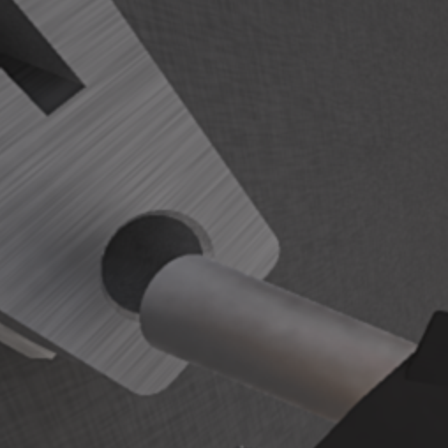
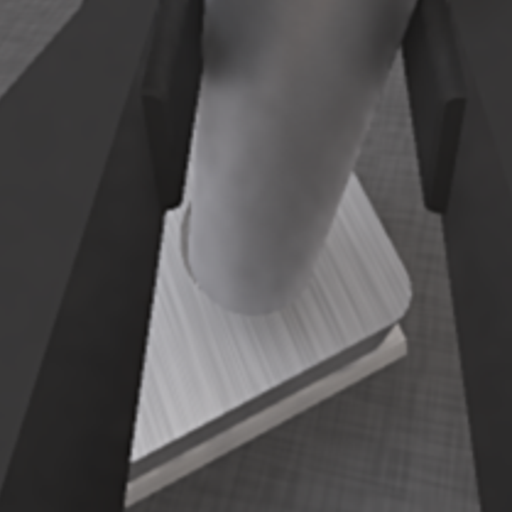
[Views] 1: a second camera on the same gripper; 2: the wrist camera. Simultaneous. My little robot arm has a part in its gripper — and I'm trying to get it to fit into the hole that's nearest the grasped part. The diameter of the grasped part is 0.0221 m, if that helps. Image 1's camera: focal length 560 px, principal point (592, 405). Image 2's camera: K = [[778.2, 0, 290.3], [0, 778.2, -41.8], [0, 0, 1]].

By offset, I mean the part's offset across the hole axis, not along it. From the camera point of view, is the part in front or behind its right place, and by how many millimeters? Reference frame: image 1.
In front, 3.3 mm

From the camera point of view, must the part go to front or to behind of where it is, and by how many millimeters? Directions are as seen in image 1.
To behind, 3.3 mm

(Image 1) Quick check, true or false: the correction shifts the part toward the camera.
False

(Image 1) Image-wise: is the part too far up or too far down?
Too far down

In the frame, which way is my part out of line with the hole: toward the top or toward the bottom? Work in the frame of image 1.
bottom

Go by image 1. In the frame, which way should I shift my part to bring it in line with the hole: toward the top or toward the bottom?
top

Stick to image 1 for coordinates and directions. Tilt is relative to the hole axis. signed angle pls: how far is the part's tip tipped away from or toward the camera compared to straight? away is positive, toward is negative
-9°

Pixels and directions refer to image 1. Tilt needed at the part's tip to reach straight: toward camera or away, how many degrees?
Away, 9°

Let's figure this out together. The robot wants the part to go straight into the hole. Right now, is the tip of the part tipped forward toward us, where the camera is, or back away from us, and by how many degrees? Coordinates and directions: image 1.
Forward toward us, 9 degrees.
